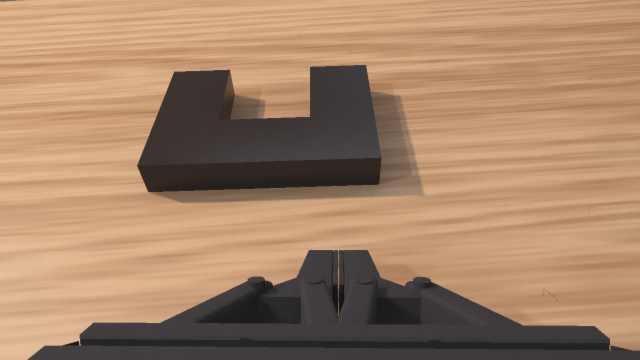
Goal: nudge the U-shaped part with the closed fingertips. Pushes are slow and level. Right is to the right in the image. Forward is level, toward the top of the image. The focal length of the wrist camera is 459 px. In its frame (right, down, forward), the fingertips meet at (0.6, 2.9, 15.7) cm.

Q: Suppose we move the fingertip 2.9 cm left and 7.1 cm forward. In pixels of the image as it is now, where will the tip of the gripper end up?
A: (269, 134)

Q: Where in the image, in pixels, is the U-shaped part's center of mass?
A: (266, 129)

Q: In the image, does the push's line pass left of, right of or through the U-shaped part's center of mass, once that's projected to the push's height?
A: Through it

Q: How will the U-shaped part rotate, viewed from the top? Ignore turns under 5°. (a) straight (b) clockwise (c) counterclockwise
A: a
